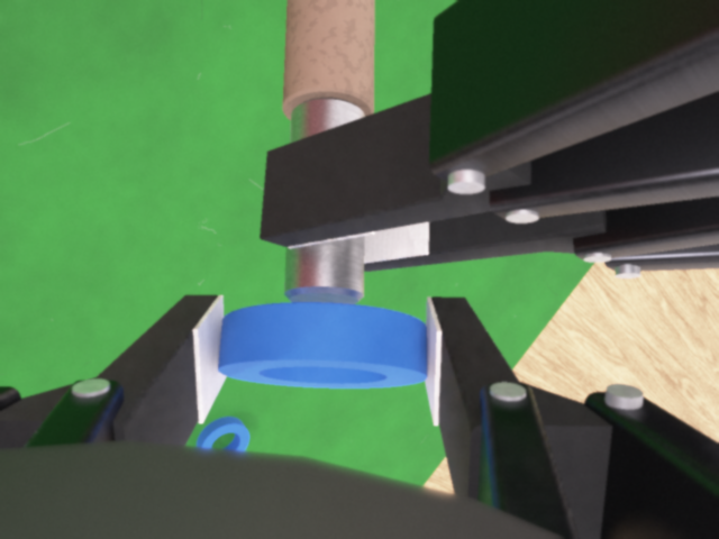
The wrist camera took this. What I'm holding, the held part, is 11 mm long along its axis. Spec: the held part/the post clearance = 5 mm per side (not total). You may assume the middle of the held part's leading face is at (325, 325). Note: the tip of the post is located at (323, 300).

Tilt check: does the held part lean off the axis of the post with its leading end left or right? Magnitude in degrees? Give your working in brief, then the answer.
Leading end at (325, 325)
10 mm back along its center line: (323, 373)
If it were straight, that would be at (324, 373)
The difference has a component of 1.0 px left
At about 4.86 px/mm, that's 1.0 / 4.86 = 0.2 mm
Its rear end leans asin(0.2 / 10) = 1° that way, so its leading end points right
Answer: 1 degree right
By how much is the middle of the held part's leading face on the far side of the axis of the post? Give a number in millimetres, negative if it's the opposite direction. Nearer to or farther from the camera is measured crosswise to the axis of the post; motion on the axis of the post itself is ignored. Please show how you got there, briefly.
Leading end at (325, 325), post at (323, 300)
Gap along the axis ≈ 4.3 mm
Pushed straight on, it lands at (325, 305)
Its miss has a component of 5.4 px to the far side
Scale that way ≈ 0.96 px/mm
Offset = 5.4 / 0.96 = 5.6 mm
Answer: 5.6
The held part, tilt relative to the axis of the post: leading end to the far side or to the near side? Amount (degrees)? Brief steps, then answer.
If it were straight, the held part would be seen about 80° from end-on
It's seen about 78° from end-on
Its rear end leans 80 - 78 = 2° to the near side, so its leading end points to the far side
Answer: 2 degrees to the far side
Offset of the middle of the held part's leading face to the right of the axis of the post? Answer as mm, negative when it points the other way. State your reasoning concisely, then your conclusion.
Leading end at (325, 325), post at (323, 300)
Gap along the axis ≈ 4.3 mm
Pushed straight on, it lands at (325, 305)
Its miss has a component of 1.9 px right
Scale that way ≈ 4.83 px/mm
Offset = 1.9 / 4.83 = 0.4 mm
Answer: 0.4
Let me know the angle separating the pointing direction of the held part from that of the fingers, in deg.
59
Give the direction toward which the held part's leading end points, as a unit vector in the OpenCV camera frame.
[0.03, -0.96, 0.28]
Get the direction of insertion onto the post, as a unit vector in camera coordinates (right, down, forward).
[0.01, -0.97, 0.25]
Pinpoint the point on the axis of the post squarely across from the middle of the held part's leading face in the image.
(323, 321)
